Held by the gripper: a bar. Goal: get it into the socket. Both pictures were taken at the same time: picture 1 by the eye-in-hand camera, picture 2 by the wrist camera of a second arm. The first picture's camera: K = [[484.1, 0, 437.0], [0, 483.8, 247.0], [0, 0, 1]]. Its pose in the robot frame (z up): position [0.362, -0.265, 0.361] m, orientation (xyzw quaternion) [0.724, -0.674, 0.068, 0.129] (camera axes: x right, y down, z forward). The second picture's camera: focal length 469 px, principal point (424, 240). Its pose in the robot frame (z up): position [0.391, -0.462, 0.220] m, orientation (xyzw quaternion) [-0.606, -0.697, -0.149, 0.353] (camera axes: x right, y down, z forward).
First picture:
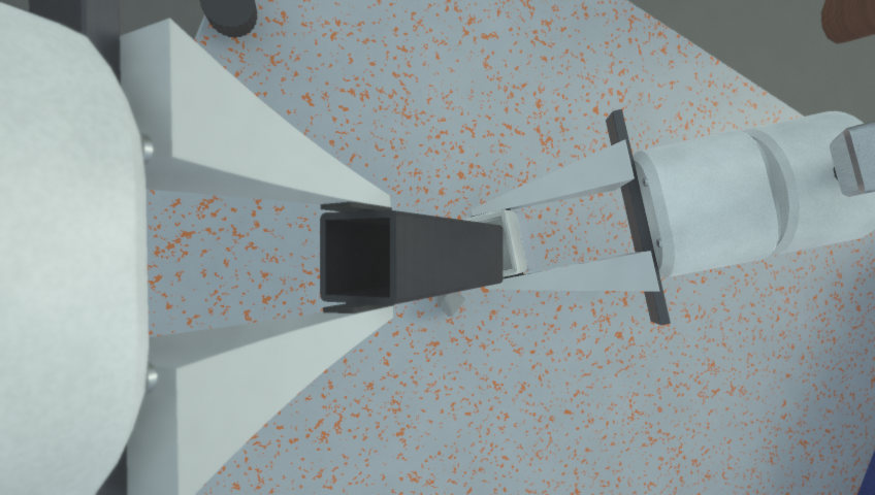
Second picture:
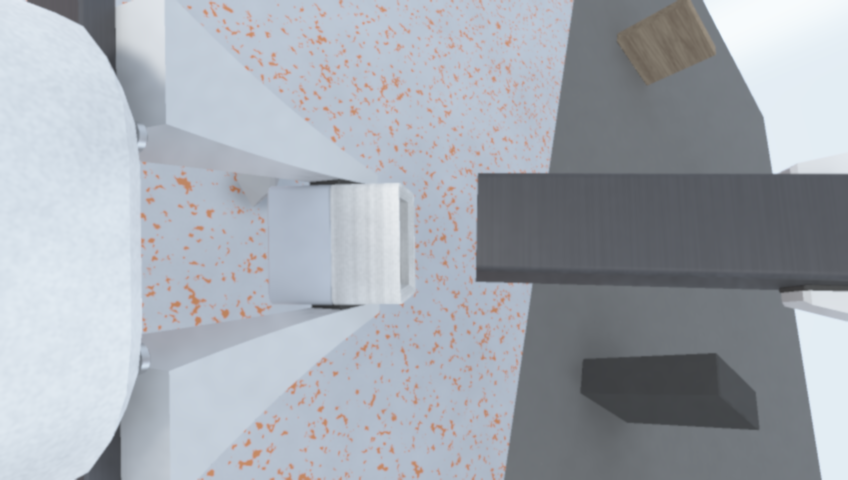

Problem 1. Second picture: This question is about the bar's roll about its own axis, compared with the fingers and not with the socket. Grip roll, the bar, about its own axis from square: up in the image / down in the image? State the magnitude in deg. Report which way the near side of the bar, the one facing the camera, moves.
2° up

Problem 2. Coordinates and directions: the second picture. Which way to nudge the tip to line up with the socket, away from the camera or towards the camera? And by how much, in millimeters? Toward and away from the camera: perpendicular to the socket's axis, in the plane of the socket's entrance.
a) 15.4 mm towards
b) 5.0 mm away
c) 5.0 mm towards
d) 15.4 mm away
b

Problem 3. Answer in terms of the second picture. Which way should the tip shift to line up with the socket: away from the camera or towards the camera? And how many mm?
5.0 mm away

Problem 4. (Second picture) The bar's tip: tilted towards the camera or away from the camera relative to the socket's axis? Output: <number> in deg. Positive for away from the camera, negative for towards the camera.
0

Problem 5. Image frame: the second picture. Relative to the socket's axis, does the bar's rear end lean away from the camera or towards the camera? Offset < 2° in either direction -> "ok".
ok

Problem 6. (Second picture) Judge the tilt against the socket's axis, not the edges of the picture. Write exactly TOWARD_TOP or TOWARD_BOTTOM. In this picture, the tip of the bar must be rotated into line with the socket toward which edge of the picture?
TOWARD_BOTTOM

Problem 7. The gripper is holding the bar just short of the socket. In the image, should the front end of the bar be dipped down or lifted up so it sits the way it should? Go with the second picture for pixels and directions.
down

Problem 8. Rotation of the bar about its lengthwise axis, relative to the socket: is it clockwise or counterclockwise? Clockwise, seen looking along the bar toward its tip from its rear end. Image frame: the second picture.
clockwise
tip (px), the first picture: (475, 254)
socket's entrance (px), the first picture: (480, 247)
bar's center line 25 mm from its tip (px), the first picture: (456, 254)
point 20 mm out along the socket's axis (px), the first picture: (467, 249)
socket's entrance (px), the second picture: (408, 243)
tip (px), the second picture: (476, 231)
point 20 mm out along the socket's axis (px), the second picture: (467, 242)
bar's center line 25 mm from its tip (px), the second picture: (556, 232)
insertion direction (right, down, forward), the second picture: [-0.99, 0.02, 0.11]
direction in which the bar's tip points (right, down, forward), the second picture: [-0.99, -0.02, 0.11]
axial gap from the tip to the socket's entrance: 23.1 mm
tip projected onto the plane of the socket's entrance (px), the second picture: (405, 232)
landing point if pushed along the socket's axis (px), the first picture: (490, 252)
